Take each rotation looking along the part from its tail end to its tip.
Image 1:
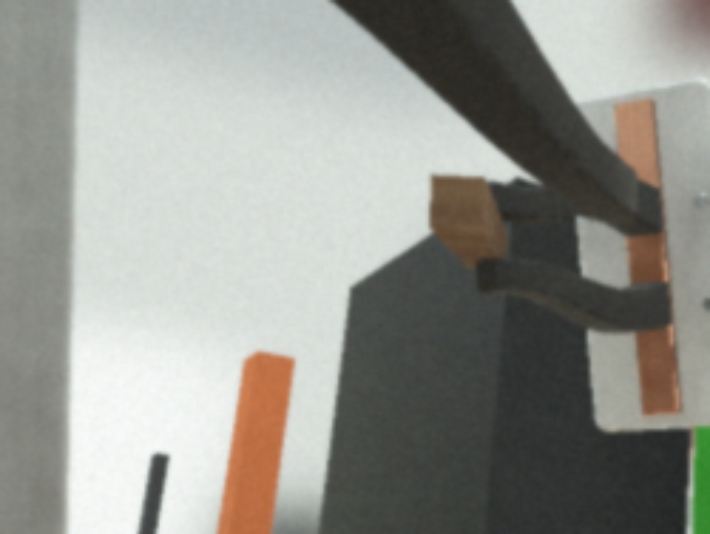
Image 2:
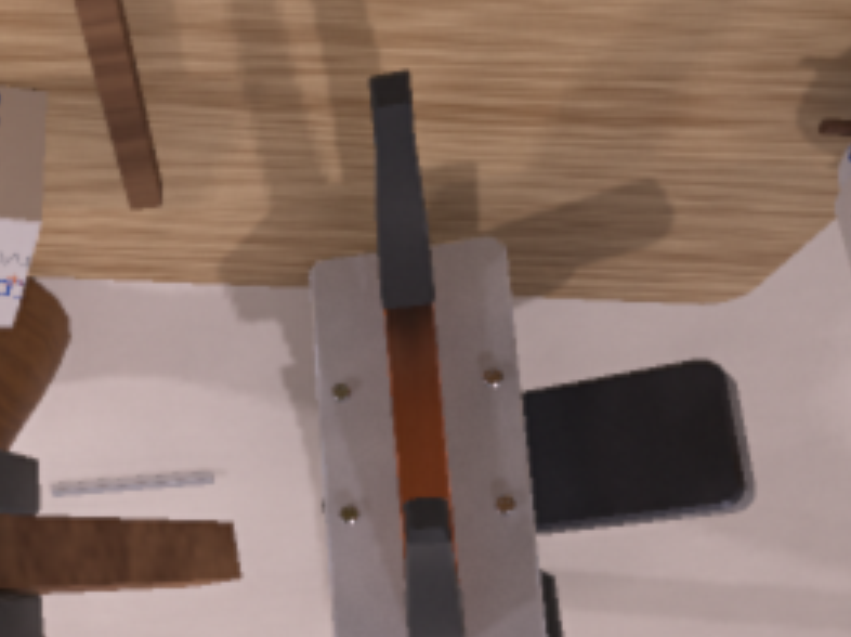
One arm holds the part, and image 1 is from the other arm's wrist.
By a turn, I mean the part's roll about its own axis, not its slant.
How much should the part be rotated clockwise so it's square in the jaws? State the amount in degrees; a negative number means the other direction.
8
